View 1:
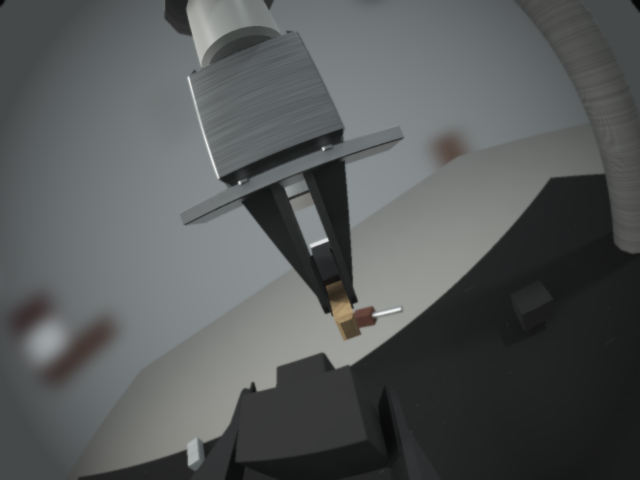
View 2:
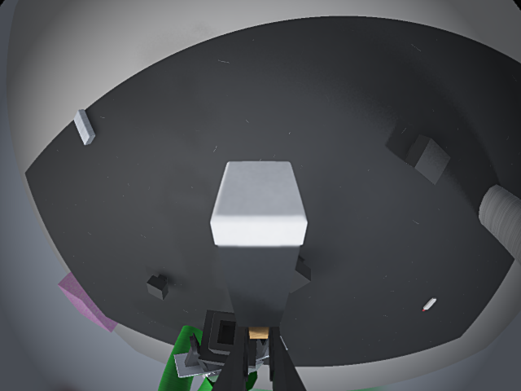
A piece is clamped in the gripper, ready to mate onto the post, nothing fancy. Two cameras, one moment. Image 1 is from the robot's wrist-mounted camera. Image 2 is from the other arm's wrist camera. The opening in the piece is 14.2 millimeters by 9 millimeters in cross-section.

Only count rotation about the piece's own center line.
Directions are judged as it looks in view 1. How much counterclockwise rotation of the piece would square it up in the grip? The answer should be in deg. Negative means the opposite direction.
-23
